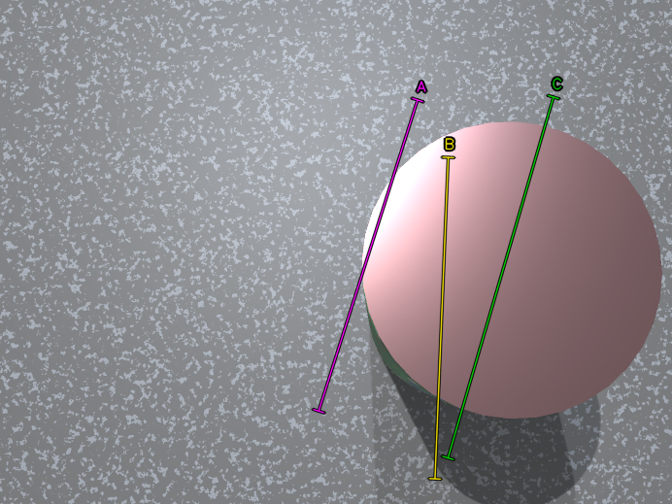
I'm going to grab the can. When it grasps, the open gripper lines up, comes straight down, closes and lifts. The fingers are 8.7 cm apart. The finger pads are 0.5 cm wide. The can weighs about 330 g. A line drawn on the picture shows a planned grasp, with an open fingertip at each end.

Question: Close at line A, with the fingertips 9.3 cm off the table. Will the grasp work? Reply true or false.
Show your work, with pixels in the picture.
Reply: Open fingertips: (318, 411) and (417, 100)
Way in: clear.
The fingers overlap it by 2.9 cm from their tips.
They meet a corner or a slope.
That's too steep for friction to hold.
Answer: false
